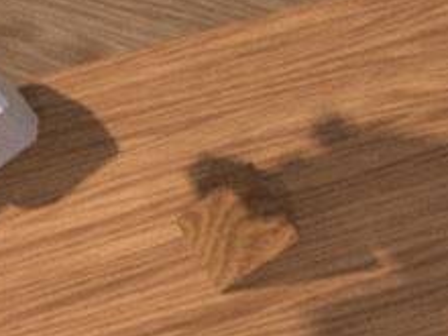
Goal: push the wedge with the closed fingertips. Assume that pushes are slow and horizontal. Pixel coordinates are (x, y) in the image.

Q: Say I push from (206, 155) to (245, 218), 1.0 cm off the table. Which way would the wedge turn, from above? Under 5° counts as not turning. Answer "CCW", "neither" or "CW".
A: neither
